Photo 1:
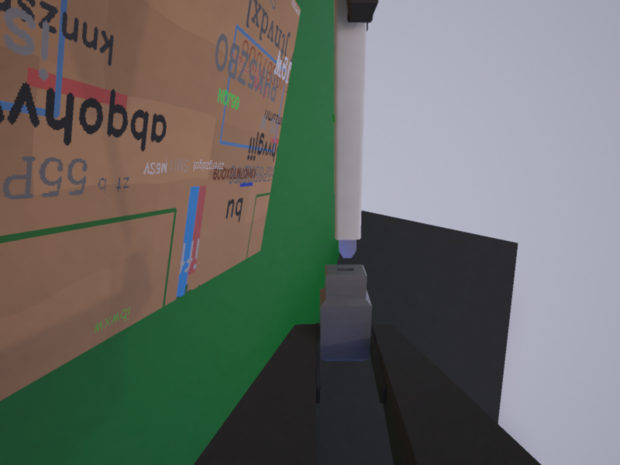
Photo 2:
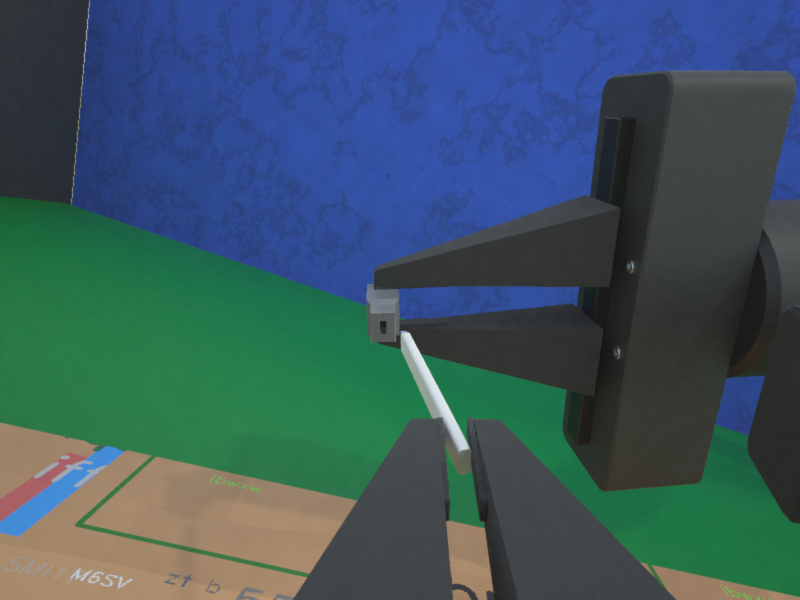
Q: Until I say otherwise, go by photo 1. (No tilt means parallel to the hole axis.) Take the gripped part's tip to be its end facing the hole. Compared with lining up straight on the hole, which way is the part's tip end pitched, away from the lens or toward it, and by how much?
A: Away from the lens, 10°
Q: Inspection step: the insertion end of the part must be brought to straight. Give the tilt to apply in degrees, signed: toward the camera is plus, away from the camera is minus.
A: 10°
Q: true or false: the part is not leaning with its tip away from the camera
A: false
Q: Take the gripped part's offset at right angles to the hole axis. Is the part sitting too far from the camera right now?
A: No
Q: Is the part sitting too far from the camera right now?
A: No
